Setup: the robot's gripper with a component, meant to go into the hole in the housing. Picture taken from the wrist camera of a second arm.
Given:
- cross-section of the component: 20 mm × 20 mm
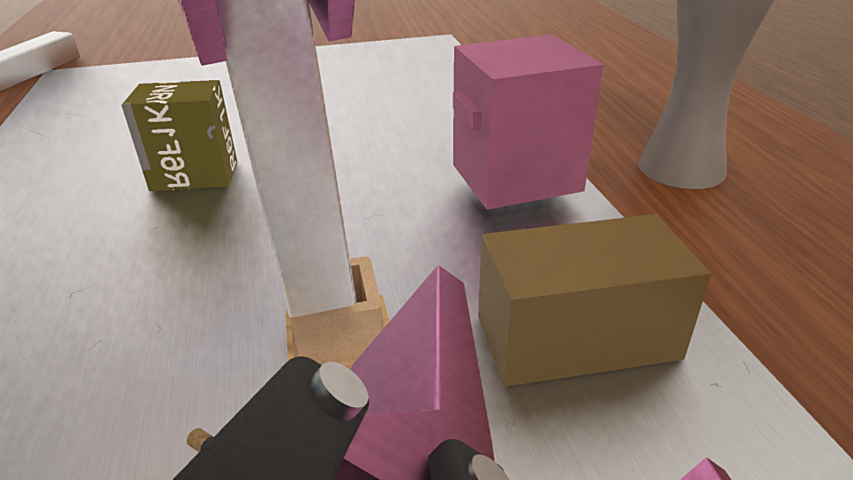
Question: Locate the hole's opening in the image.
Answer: [333, 286]

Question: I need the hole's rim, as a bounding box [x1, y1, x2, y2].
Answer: [301, 264, 367, 310]

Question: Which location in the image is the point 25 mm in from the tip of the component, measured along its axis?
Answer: [306, 222]

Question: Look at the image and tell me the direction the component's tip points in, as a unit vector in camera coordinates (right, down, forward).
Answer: [0.05, 0.82, 0.58]

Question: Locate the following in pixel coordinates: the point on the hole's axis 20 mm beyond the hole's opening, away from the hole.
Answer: [326, 237]

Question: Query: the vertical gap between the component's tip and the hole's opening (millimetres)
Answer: 11.5

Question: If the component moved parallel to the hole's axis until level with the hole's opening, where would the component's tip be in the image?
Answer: [324, 318]

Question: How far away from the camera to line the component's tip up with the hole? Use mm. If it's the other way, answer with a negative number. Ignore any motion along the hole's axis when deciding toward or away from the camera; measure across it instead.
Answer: 15.3

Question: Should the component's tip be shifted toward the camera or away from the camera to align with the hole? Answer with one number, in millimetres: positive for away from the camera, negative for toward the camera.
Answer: 15.3

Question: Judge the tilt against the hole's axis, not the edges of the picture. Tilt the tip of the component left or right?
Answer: Left

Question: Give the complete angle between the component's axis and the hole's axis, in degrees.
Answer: 2
